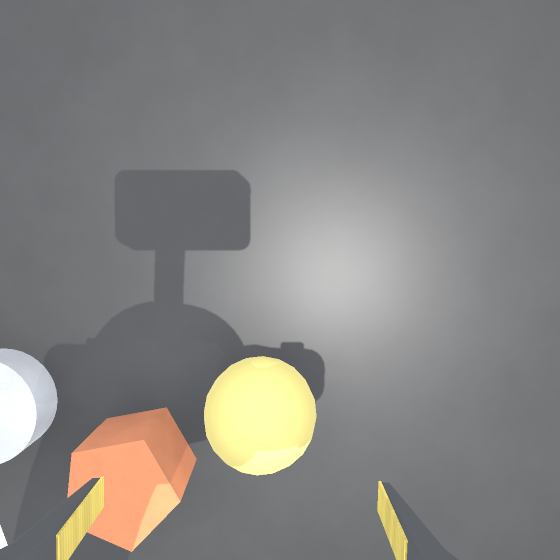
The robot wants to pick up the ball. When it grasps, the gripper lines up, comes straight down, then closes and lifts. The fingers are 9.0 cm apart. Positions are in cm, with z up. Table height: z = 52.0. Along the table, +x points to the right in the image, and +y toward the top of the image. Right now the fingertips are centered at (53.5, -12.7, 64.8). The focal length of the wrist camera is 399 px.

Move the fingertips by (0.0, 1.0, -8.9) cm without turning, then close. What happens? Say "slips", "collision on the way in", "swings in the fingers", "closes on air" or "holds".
slips

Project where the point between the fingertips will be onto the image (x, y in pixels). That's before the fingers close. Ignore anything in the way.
(255, 376)

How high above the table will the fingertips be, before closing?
3.9 cm

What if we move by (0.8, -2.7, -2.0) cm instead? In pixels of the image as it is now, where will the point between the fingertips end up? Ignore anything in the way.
(266, 529)

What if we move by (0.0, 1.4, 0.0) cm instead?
(241, 451)
